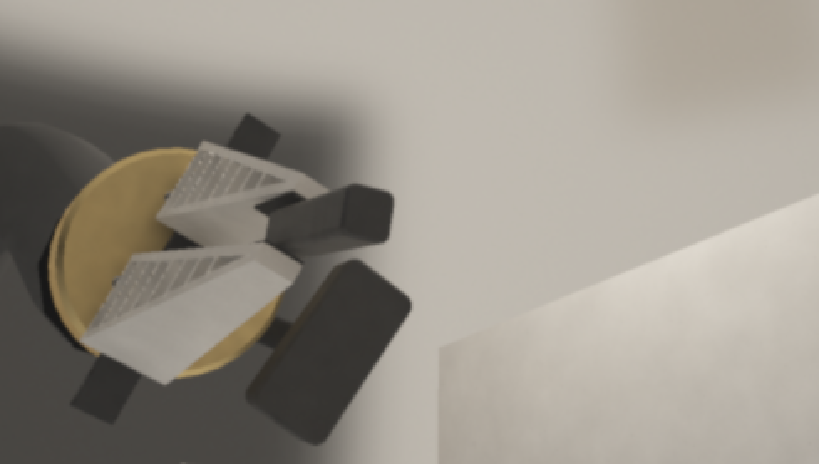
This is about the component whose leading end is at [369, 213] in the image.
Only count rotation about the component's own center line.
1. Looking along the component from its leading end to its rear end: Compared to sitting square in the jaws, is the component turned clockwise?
no

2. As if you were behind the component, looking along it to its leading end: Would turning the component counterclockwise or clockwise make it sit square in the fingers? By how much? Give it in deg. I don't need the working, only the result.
19 degrees counterclockwise

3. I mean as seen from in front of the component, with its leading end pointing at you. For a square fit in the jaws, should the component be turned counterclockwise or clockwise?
clockwise

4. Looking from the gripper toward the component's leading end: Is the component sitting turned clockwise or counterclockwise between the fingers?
clockwise
